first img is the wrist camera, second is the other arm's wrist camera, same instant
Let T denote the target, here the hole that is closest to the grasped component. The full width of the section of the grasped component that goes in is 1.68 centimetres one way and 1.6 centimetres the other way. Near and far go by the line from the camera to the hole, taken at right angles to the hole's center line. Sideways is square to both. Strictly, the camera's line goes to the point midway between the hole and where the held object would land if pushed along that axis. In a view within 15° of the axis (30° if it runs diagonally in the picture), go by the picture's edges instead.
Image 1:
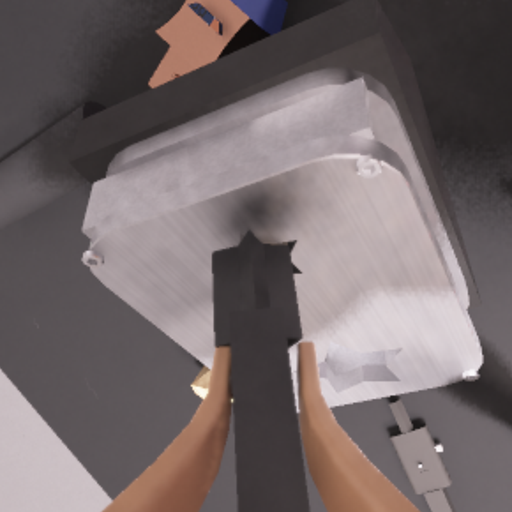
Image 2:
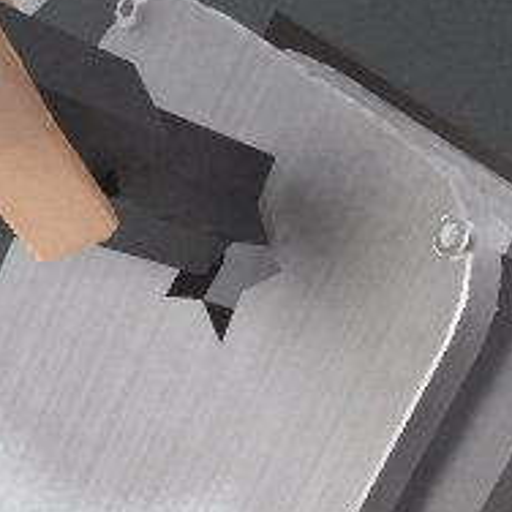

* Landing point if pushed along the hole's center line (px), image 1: [251, 244]
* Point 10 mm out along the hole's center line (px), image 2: [159, 236]
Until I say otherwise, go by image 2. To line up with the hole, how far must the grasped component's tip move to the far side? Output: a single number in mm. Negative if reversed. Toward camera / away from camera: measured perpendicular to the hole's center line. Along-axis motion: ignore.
1.8
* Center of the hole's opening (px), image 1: [262, 260]
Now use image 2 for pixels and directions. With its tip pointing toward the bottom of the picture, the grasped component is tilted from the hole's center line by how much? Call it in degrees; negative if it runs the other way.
0
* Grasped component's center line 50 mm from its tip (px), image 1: [271, 482]
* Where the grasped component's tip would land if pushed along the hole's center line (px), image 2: [246, 211]
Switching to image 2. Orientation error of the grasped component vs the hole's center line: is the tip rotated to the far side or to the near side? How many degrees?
Far side, 6°
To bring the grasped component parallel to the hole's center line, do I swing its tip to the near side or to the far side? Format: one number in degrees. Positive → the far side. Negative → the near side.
-6
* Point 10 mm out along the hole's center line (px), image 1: [262, 296]
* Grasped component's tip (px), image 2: [227, 204]
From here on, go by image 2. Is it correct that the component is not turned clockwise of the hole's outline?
No
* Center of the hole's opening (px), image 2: [222, 256]
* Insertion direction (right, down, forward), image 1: [0.00, -0.81, 0.59]
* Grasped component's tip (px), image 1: [251, 256]
